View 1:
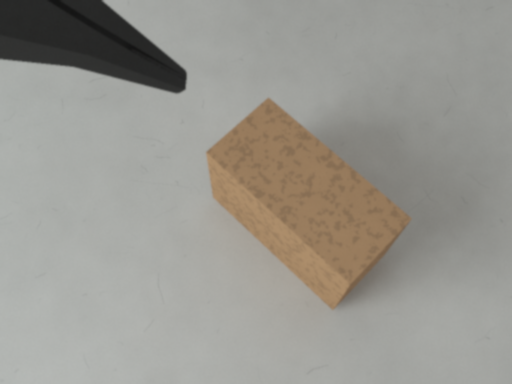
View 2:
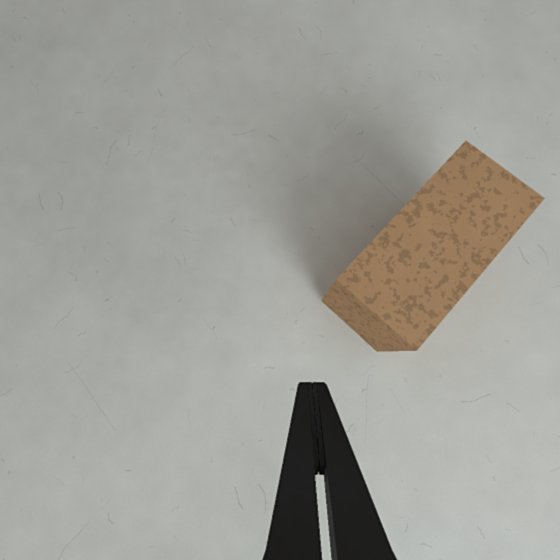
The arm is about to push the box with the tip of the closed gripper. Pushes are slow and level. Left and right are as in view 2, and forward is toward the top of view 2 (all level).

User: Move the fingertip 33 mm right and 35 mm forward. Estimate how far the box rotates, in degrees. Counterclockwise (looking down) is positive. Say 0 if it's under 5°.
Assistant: 0

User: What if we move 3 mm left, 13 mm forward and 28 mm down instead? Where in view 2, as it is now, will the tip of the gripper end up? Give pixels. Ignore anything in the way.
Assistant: [298, 350]

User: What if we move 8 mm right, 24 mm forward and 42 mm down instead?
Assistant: [318, 329]
